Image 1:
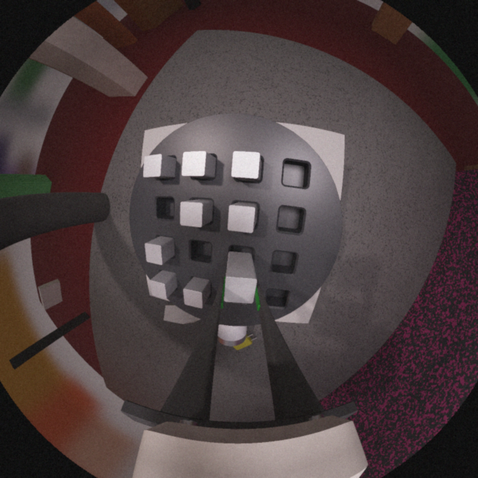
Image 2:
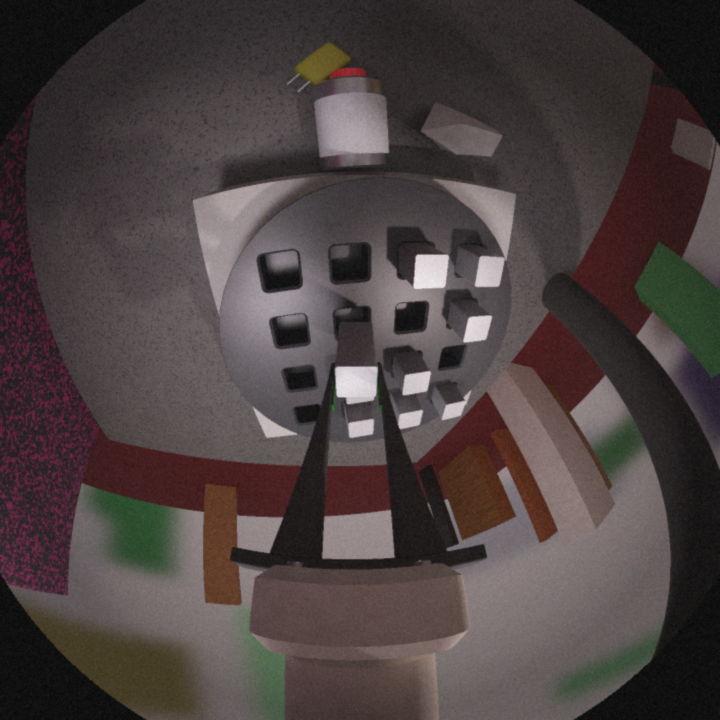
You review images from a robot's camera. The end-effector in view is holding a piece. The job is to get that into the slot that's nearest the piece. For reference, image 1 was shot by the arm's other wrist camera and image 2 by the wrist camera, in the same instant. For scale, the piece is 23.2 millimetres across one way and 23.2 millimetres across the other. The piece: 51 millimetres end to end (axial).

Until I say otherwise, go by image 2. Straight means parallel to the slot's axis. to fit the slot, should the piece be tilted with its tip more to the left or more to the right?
left

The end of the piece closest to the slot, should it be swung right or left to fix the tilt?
It should be swung left.

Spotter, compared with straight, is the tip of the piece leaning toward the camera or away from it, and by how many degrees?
Away from the camera, 3.3°

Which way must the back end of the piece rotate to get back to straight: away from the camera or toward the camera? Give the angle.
Away from the camera, 3.3°
